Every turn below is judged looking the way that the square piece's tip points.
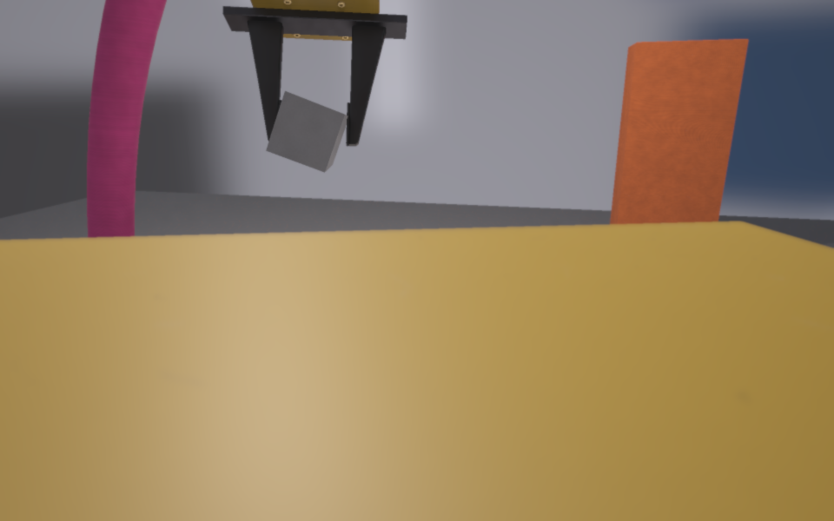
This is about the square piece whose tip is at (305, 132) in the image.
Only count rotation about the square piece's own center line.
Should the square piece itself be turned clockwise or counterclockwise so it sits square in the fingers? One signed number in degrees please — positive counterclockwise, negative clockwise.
-19

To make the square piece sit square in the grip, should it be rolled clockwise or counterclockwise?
clockwise

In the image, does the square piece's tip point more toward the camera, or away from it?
toward
